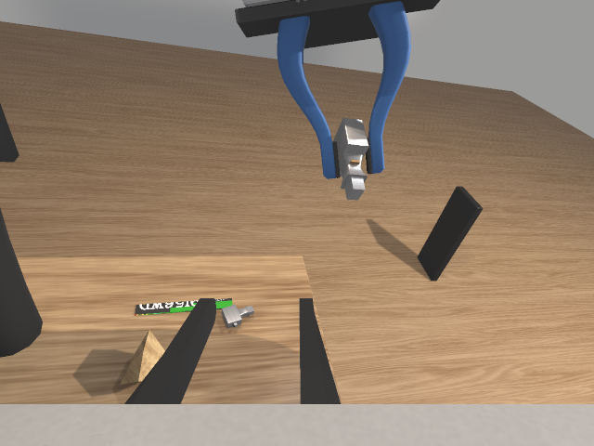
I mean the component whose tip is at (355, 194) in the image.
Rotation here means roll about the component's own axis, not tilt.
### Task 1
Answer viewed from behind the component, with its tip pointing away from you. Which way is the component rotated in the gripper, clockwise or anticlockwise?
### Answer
anticlockwise
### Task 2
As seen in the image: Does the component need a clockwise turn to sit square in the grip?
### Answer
no
